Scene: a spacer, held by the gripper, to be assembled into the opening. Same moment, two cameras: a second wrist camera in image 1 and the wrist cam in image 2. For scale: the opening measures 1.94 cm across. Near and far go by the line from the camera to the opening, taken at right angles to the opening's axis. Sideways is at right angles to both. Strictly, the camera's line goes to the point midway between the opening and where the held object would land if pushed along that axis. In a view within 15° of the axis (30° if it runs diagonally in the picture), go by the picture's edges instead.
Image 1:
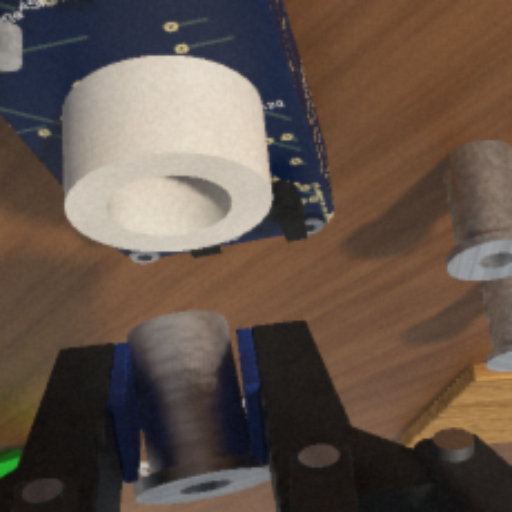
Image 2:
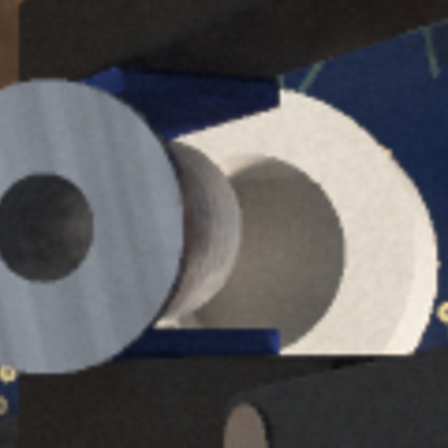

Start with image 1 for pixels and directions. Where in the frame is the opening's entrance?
(169, 207)
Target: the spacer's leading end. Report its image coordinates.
(176, 330)
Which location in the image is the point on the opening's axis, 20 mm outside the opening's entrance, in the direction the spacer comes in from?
(178, 327)
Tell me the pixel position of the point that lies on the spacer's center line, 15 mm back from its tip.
(194, 424)
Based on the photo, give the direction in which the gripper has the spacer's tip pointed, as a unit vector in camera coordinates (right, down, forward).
[-0.20, -0.94, 0.28]
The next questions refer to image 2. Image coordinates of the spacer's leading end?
(152, 229)
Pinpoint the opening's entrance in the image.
(241, 256)
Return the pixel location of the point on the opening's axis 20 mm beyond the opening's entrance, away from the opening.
(185, 232)
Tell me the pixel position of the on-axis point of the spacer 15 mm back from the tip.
(89, 228)
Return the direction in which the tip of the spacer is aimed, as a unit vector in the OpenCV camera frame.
[0.42, -0.08, 0.90]
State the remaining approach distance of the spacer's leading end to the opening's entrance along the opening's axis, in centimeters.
1.92 cm
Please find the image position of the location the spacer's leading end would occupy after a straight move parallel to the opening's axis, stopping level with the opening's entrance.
(210, 252)
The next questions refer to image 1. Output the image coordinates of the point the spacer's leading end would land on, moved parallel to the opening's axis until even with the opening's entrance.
(168, 216)
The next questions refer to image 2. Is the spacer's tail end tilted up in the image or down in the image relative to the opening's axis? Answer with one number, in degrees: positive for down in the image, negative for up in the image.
6
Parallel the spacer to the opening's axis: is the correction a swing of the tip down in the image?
Yes
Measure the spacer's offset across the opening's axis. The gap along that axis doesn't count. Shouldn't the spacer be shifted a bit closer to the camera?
Yes
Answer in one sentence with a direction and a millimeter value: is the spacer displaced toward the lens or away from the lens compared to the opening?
It is displaced 3.0 mm away from the lens.
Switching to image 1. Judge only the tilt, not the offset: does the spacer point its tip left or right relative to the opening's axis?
Left
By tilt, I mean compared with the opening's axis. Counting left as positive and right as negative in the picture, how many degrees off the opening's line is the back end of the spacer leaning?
-6°
